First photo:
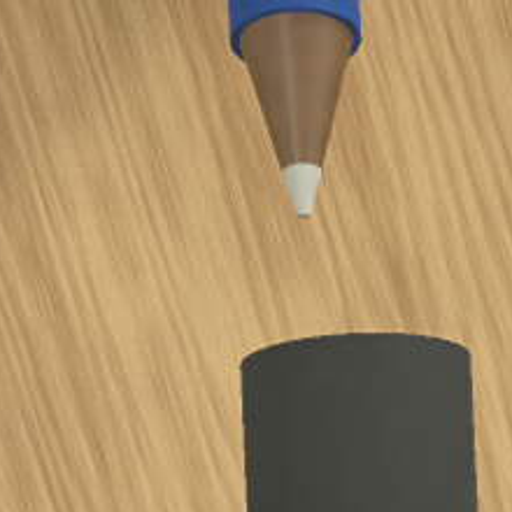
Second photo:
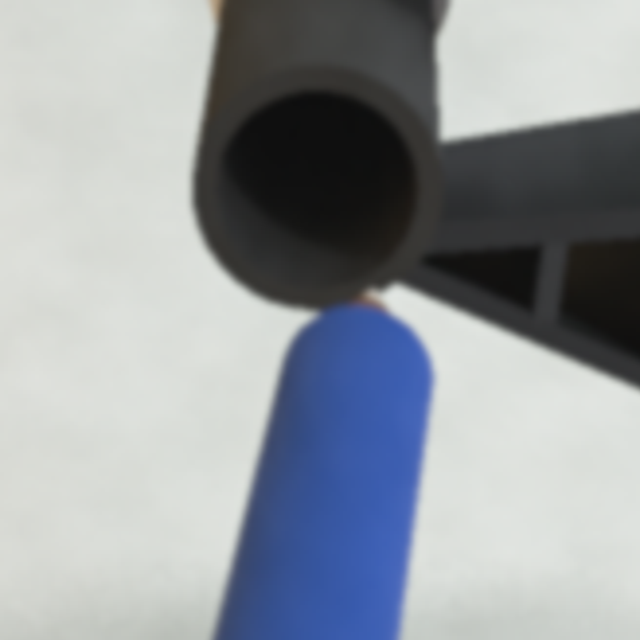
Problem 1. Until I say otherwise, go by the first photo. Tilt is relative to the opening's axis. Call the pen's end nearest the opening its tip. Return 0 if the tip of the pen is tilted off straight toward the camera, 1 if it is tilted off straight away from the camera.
0
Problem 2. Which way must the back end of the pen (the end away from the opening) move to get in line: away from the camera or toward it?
Toward it
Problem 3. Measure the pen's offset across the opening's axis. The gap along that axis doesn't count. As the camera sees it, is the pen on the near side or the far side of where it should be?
the near side
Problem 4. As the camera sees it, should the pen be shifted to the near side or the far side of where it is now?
the far side
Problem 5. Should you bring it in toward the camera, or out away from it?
Out away from it
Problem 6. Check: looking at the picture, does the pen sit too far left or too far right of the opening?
Too far left
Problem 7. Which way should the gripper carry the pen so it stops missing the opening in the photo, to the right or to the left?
It should carry it to the right.
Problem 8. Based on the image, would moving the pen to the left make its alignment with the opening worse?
Yes
